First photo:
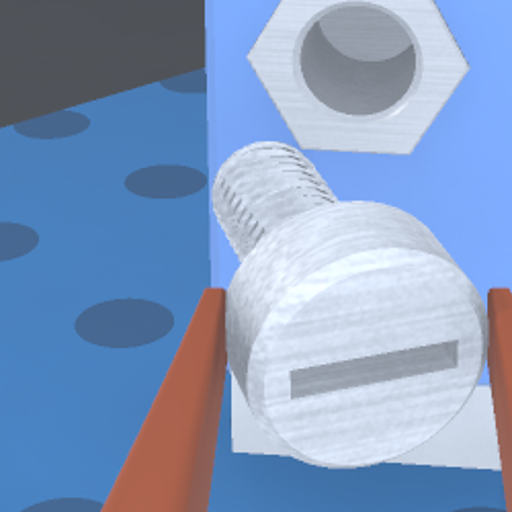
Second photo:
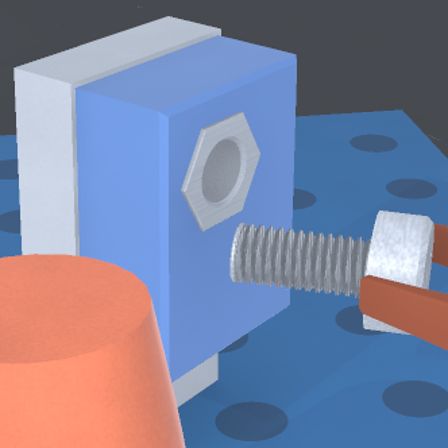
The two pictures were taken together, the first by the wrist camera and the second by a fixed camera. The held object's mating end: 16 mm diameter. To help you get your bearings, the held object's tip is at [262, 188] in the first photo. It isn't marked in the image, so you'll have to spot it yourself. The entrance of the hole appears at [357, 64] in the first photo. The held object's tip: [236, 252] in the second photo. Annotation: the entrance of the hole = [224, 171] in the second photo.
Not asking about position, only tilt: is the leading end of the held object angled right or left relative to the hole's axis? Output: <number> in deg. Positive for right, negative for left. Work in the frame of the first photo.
-23
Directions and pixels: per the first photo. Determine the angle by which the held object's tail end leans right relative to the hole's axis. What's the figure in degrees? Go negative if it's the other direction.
23
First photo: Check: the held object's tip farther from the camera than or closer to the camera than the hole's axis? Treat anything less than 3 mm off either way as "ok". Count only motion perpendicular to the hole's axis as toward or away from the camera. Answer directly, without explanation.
farther
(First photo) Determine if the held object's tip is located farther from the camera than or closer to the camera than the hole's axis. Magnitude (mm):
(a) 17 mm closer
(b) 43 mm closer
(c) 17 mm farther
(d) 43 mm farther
c
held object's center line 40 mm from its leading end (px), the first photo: [350, 328]
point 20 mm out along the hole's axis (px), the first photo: [345, 114]
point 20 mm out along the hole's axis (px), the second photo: [286, 190]
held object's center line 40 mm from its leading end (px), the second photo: [390, 271]
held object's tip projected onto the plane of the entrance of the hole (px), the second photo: [195, 238]
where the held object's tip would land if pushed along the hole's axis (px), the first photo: [274, 151]
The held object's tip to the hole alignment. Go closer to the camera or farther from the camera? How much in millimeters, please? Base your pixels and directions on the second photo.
farther, 3 mm
